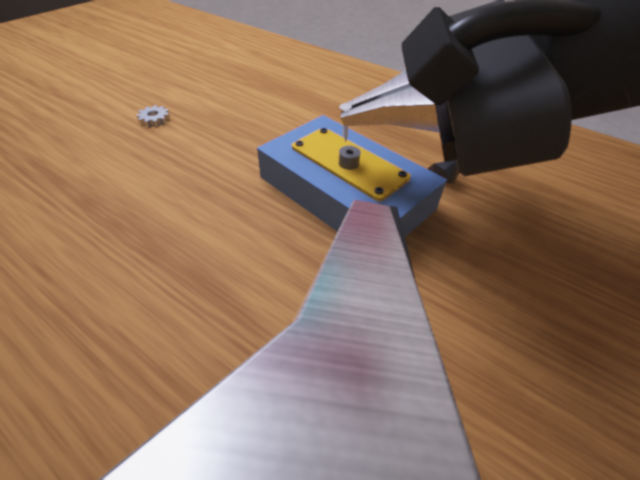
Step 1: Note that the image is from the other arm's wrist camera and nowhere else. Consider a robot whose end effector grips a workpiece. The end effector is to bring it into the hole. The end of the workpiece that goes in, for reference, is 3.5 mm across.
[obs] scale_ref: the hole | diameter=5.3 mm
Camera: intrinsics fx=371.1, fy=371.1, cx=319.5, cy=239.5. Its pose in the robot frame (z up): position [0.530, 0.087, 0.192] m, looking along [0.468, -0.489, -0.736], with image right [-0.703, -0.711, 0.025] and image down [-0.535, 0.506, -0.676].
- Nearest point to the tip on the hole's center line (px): x=350, y=143
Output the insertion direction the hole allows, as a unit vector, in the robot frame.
[0.00, 0.00, -1.00]
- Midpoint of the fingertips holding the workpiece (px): x=342, y=115
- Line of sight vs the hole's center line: 56°
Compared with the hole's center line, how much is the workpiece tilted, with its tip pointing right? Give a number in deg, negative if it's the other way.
4
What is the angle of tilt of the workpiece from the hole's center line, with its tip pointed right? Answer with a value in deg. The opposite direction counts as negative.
4
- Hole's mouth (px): x=349, y=151
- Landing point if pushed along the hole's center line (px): x=345, y=150
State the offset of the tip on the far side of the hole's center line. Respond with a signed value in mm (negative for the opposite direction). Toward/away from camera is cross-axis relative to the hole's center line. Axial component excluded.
1.4
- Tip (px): x=345, y=142
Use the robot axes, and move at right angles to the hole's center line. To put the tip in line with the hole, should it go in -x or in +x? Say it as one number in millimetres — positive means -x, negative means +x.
3.6
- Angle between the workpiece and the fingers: 73°
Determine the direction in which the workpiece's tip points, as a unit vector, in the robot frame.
[-0.03, -0.08, -1.00]
